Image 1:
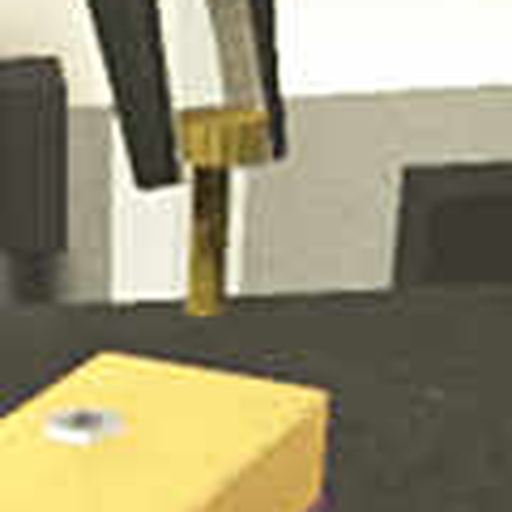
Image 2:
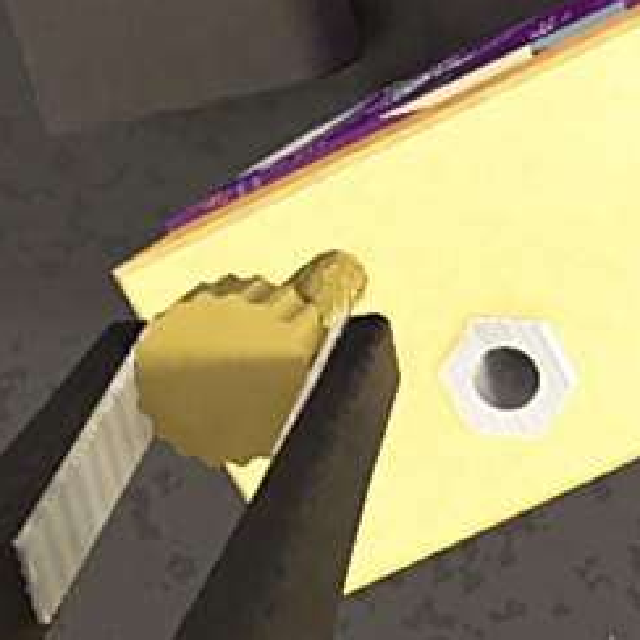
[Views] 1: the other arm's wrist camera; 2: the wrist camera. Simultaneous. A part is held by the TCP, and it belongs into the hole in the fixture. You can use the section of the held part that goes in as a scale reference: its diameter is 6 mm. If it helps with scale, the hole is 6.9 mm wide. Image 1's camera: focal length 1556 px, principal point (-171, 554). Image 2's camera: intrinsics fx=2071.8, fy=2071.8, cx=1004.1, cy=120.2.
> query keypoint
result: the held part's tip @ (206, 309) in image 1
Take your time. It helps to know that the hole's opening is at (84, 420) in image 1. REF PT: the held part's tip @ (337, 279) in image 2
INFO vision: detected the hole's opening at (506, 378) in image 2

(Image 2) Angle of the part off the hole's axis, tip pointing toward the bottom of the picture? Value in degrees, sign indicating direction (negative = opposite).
-1

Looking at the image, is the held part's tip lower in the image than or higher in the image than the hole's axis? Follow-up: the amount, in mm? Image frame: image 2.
16.2 mm higher
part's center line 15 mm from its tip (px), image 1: (210, 207)
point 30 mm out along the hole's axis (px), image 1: (84, 234)
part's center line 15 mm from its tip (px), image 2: (280, 330)
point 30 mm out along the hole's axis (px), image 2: (429, 486)
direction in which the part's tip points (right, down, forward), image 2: [0.00, -0.21, 0.98]
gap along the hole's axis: 20.5 mm
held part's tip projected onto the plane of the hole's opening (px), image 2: (399, 224)
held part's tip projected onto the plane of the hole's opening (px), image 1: (201, 438)

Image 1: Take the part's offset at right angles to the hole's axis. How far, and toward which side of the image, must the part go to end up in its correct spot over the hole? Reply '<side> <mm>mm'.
left 17.7mm

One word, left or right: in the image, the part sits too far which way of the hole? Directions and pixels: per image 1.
right
